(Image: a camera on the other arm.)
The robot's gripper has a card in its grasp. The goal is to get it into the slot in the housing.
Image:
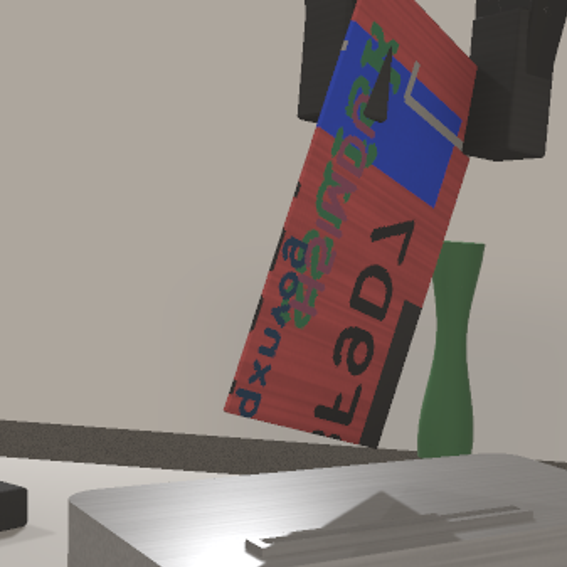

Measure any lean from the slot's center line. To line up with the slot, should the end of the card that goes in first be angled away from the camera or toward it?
away
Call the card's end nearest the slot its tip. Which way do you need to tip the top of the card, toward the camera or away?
toward
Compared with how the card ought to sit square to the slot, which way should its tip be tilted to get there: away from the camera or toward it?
Away from the camera
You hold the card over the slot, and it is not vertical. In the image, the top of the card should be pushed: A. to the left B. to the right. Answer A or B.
A
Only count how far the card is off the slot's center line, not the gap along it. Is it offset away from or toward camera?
Away
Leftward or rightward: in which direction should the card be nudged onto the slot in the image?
Rightward
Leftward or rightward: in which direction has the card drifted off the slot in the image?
Leftward
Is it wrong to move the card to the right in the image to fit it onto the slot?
No
